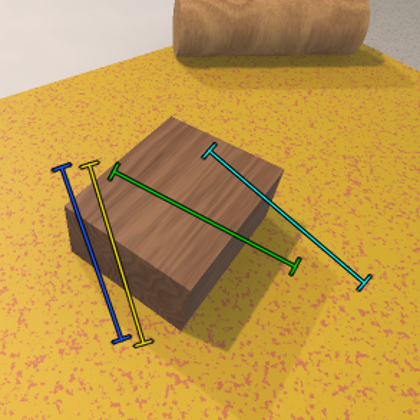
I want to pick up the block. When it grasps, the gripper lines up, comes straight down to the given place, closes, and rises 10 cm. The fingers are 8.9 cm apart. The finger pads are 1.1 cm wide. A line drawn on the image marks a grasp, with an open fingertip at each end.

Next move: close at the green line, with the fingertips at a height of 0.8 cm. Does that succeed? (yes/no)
yes
